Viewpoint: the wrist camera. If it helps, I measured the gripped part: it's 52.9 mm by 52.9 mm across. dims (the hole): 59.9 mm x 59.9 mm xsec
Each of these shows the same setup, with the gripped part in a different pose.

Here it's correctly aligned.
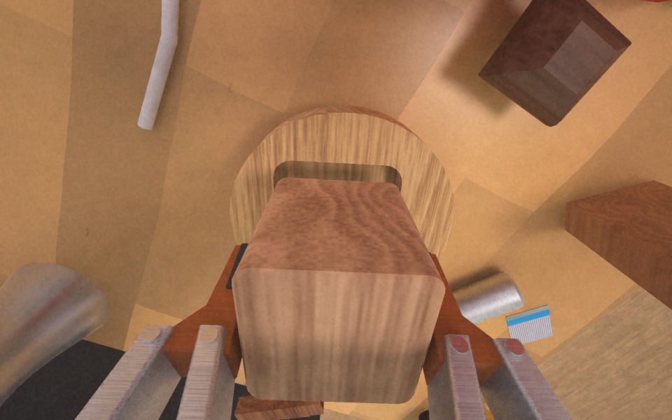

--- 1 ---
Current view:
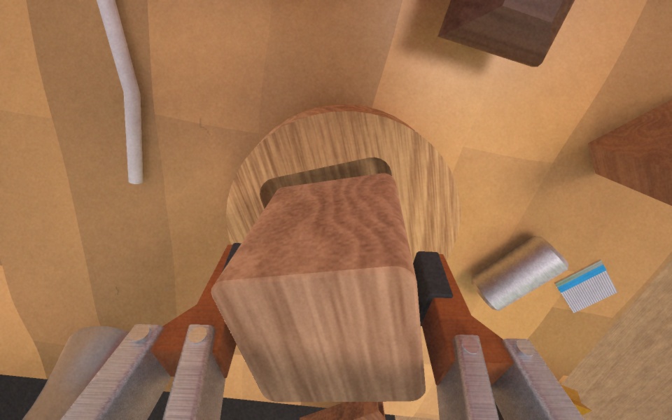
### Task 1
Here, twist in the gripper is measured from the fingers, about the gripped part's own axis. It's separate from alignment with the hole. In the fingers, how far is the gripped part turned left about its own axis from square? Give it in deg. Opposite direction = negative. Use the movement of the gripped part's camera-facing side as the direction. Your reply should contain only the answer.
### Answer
14
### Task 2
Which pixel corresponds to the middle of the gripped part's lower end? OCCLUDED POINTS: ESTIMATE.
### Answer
[342, 232]
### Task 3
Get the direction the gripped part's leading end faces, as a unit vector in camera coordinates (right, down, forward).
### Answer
[0.10, -0.47, 0.88]

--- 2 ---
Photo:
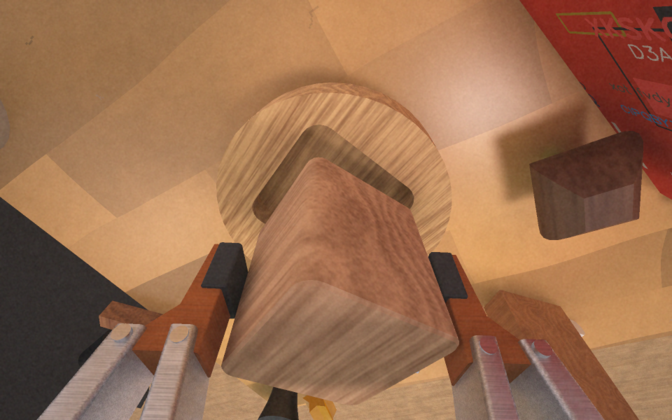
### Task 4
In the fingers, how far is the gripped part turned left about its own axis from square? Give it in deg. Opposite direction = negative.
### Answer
-31
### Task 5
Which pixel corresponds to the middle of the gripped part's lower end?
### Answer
[333, 225]
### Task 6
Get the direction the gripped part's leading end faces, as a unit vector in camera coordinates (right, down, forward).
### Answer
[-0.02, -0.60, 0.80]

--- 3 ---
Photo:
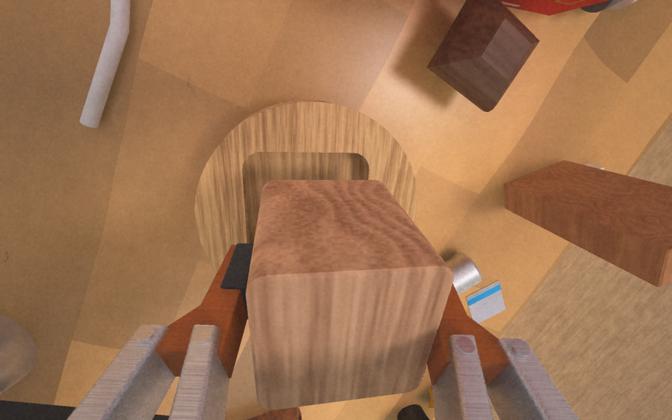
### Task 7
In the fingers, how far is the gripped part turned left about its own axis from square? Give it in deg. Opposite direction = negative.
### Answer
0
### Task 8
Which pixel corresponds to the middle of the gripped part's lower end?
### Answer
[323, 232]
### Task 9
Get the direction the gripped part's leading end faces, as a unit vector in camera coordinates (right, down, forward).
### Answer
[-0.16, -0.46, 0.87]
